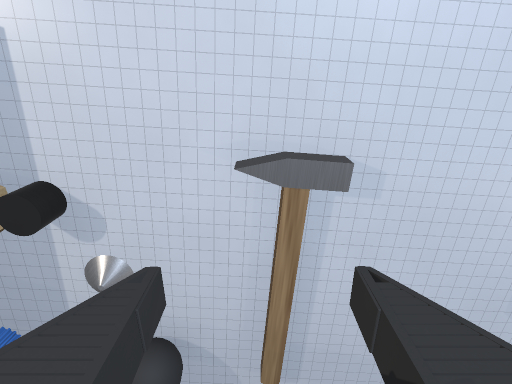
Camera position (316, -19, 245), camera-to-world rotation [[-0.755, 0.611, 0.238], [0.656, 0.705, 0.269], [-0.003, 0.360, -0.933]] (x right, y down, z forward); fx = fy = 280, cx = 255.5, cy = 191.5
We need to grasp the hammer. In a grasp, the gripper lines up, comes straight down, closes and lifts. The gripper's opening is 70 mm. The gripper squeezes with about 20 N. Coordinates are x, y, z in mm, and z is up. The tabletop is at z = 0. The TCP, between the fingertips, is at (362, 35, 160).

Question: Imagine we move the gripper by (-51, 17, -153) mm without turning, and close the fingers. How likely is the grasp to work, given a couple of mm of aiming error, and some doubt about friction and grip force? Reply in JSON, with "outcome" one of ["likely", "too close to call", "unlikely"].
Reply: {"outcome": "unlikely"}

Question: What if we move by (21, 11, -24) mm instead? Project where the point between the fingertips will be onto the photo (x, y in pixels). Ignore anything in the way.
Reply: (239, 290)

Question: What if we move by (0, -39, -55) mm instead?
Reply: (207, 167)
